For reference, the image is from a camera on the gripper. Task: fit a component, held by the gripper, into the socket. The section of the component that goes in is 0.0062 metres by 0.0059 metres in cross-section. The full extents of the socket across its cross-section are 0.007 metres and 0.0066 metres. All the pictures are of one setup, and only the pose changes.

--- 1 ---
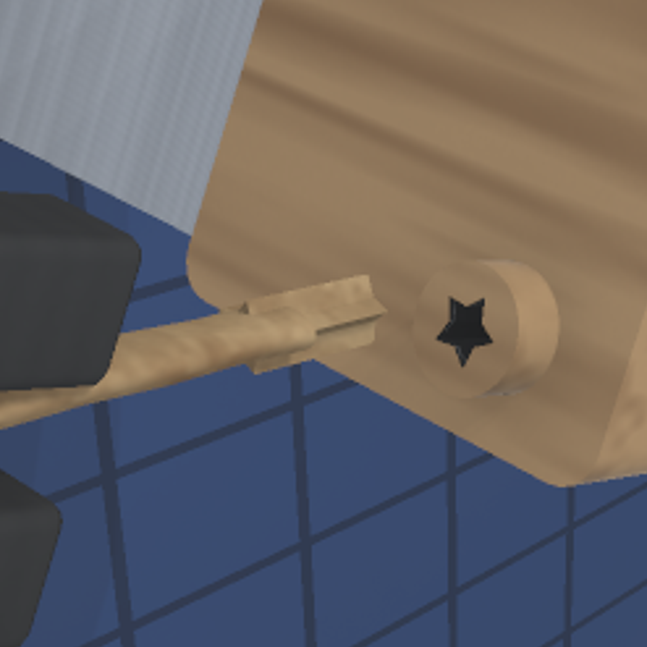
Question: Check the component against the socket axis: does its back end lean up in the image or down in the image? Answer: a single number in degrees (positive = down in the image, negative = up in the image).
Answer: 12

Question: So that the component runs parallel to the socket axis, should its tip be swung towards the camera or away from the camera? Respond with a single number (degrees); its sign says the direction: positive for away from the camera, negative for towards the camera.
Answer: 4

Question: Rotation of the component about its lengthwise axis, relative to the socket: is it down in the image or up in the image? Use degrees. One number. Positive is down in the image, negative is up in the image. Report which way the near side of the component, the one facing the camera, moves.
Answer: -14
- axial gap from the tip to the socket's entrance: 0.0062 m

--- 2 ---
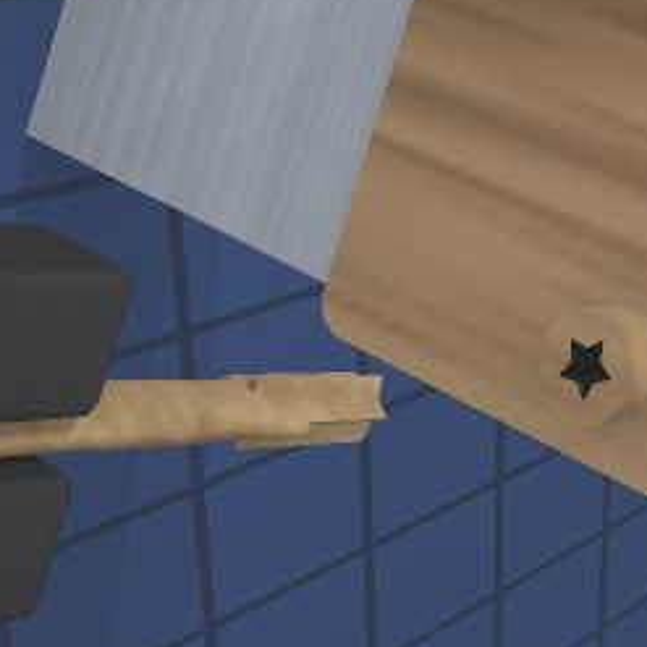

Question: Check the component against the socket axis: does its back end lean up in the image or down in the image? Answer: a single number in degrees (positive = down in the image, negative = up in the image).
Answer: -2

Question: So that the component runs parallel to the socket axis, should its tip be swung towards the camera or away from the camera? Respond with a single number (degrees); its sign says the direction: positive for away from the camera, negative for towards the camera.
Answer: 7

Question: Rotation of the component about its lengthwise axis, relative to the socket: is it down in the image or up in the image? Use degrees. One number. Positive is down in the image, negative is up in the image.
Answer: 1
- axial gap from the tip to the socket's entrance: 0.0252 m

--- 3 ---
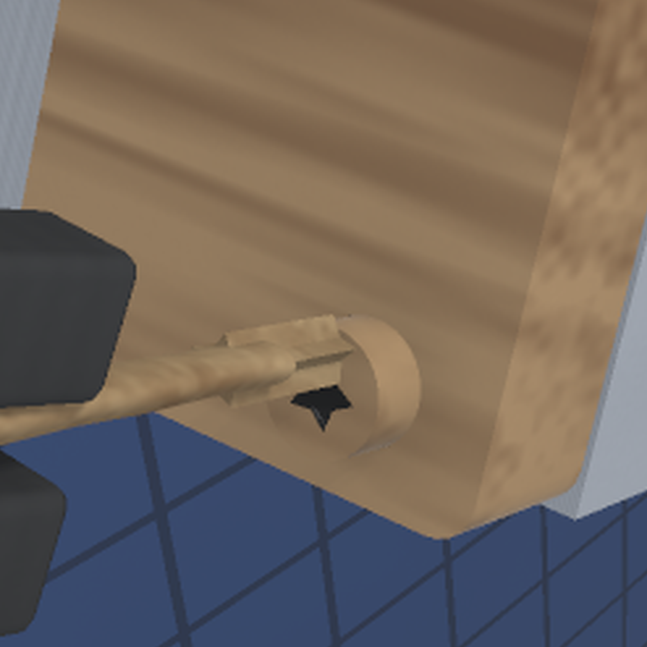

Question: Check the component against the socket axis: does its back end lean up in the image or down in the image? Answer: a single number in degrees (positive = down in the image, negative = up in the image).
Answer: 0

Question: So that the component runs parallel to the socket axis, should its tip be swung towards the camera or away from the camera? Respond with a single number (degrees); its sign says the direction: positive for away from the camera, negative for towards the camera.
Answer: 0

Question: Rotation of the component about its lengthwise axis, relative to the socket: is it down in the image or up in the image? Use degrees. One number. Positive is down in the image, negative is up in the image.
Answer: -20
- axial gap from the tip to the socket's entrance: 0.0002 m

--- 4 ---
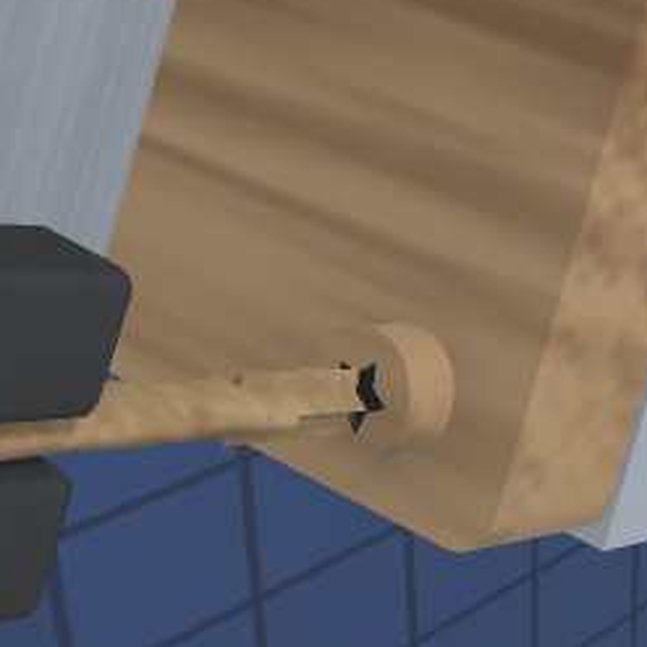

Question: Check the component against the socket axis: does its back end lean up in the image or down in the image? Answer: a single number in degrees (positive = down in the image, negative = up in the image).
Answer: 0

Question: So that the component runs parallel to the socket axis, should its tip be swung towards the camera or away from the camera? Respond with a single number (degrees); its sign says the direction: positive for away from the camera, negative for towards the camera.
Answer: -1

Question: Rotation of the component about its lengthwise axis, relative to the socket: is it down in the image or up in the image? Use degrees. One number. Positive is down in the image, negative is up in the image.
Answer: 0
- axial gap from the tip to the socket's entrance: 0.0015 m

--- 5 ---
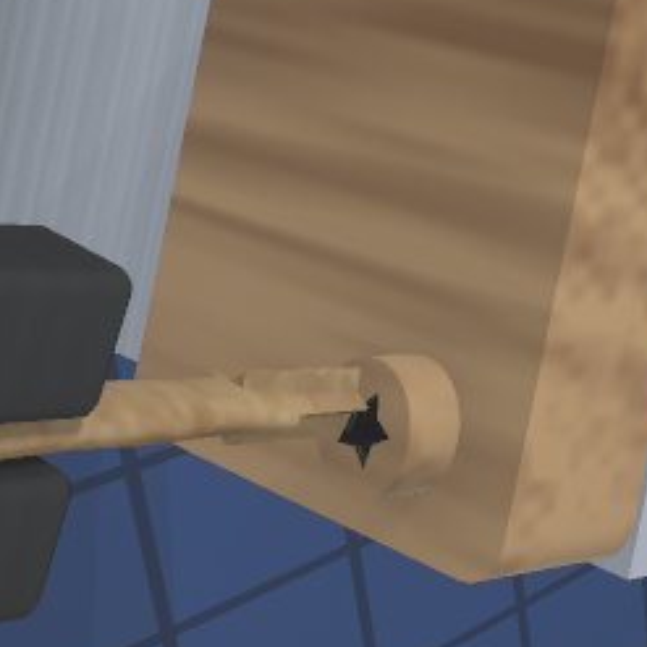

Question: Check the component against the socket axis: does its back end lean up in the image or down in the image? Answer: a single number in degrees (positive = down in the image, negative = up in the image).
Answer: 1

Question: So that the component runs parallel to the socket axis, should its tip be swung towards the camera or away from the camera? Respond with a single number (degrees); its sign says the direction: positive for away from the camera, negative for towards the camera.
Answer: -5

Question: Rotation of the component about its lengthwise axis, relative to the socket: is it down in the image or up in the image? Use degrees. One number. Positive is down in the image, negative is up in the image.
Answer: 5
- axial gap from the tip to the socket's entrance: 0.0004 m

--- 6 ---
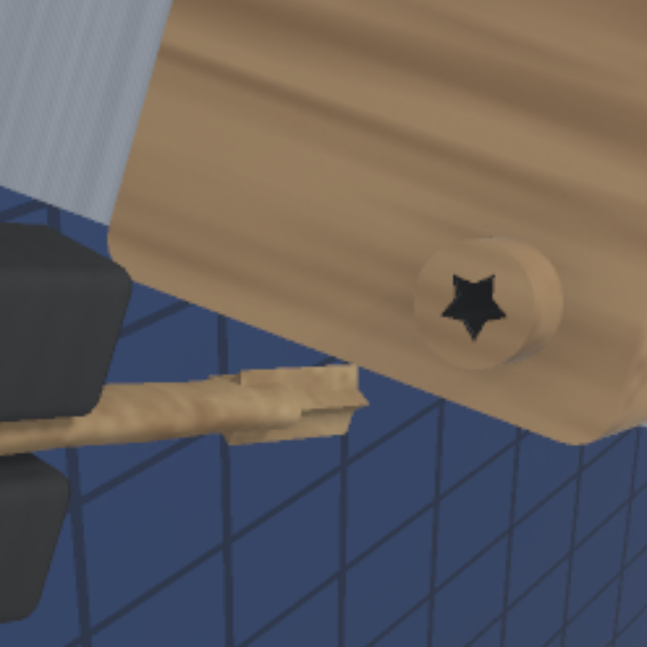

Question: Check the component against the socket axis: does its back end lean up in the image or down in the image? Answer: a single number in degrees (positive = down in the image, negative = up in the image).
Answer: -7

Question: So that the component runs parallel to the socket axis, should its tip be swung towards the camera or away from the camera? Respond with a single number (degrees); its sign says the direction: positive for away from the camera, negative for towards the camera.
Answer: 12

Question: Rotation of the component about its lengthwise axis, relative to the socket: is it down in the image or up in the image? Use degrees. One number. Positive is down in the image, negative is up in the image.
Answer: -10
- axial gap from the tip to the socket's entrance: 0.0113 m

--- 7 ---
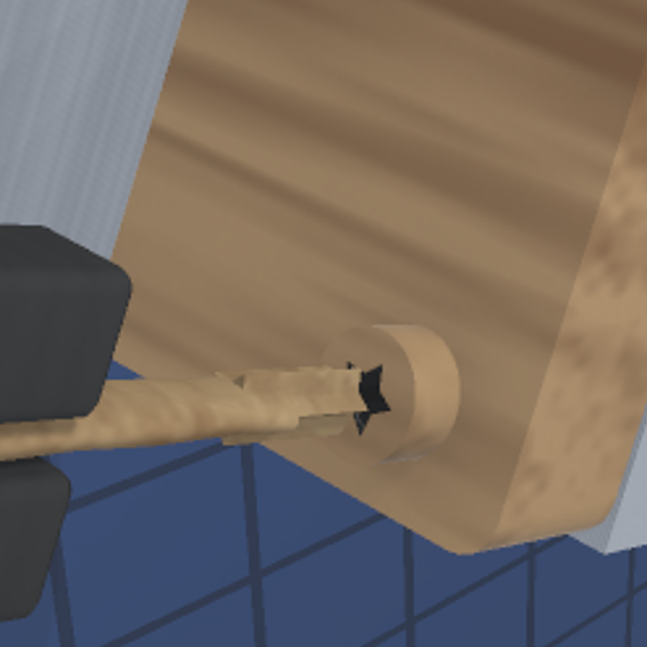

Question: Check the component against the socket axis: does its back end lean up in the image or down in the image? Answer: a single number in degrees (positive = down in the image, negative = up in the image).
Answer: 0

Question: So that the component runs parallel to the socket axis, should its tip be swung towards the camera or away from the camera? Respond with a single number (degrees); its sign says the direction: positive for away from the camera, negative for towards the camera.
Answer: 0

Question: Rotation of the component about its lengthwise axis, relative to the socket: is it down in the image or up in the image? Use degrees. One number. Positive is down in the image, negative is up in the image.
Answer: 0
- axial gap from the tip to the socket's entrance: 0.0019 m

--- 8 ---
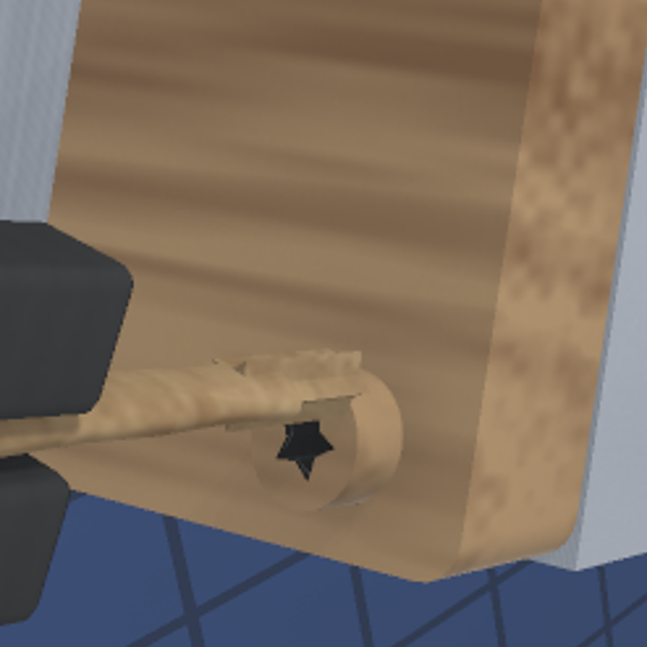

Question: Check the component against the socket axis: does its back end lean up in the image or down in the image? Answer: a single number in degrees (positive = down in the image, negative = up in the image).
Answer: 2

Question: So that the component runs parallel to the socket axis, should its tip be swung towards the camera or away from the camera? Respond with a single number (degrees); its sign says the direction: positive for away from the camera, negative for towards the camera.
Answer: 2

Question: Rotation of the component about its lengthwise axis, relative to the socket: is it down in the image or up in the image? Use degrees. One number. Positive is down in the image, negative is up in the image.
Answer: 12
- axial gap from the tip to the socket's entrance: 0.0003 m
